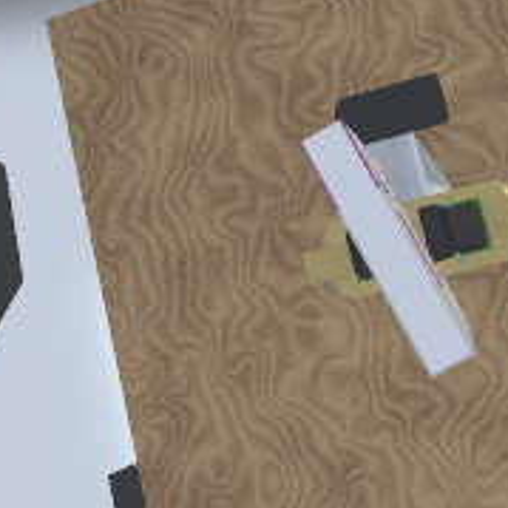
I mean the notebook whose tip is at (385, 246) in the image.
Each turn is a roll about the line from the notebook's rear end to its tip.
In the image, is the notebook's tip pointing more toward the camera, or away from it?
Toward
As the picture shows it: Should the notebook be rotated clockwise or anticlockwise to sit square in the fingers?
Clockwise
